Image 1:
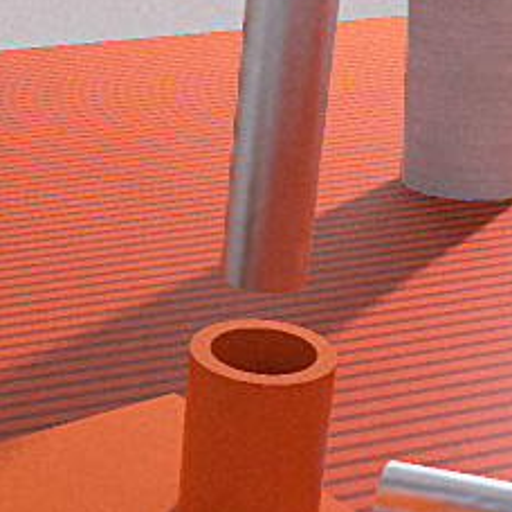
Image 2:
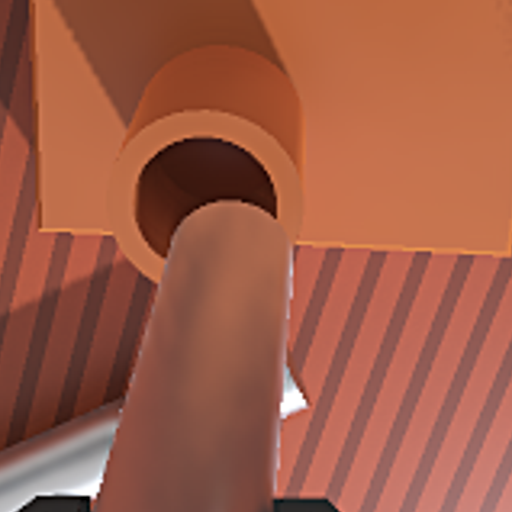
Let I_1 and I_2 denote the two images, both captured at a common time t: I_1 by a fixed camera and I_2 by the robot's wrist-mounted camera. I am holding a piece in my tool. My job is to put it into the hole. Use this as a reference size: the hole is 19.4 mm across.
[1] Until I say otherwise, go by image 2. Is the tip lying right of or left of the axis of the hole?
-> right
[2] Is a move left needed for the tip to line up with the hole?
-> yes
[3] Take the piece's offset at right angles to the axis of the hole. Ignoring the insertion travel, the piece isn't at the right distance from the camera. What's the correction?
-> Bring it closer to the camera.
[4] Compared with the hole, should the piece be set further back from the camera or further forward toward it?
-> Further forward
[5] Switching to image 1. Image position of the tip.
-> [263, 274]
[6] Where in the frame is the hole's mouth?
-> [263, 350]
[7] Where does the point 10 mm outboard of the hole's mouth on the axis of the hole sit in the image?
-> [268, 299]
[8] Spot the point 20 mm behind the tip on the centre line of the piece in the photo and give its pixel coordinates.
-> [274, 169]
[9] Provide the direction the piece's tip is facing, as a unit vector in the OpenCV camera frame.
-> [-0.07, 0.89, 0.46]
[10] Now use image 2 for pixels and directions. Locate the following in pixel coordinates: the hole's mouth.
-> [204, 206]
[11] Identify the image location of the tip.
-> [231, 259]
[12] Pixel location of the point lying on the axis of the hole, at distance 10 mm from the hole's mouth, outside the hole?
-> [199, 234]
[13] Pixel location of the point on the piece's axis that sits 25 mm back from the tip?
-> [214, 348]
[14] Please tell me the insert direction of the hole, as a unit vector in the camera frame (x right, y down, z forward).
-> [0.05, -0.44, 0.89]
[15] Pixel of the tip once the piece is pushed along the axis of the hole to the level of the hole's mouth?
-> [236, 222]
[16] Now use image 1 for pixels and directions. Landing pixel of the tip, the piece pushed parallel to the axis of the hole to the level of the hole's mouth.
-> [257, 339]
